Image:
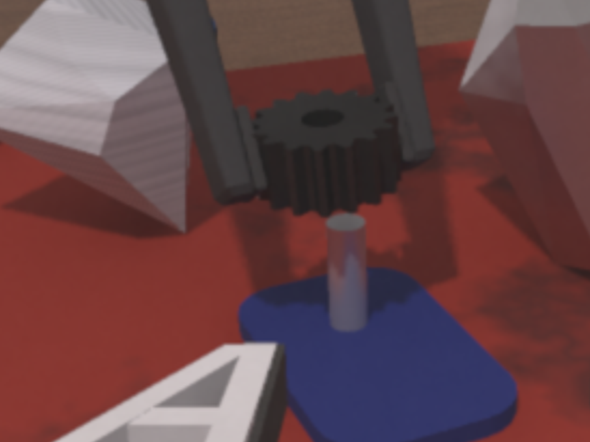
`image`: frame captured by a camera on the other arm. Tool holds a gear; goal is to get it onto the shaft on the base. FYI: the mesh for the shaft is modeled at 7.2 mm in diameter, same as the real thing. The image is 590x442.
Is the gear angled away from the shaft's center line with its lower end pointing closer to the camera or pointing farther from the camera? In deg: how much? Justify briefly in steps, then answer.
If it were straight, the gear would be seen about 66° from end-on
It's seen about 63° from end-on
Its top leans 66 - 63 = 3° closer to the camera, so its lower end points farther from the camera
Final answer: 3° farther

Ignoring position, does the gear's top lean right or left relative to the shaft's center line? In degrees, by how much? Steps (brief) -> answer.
Lower end at (329, 182)
10 mm back along its center line: (324, 132)
If it were straight, that would be at (327, 131)
The difference has a component of 3.0 px left
At about 5.66 px/mm, that's 3.0 / 5.66 = 0.5 mm
Its top leans asin(0.5 / 10) = 3° that way, so its lower end points right
Final answer: 3° left

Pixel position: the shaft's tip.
(345, 222)

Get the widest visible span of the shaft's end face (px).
39

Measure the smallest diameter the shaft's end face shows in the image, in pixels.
17

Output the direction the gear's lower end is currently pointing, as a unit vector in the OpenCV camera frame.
[0.04, 0.86, 0.50]

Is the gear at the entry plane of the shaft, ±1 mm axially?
no

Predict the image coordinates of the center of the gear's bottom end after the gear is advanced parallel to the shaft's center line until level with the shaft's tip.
(330, 220)
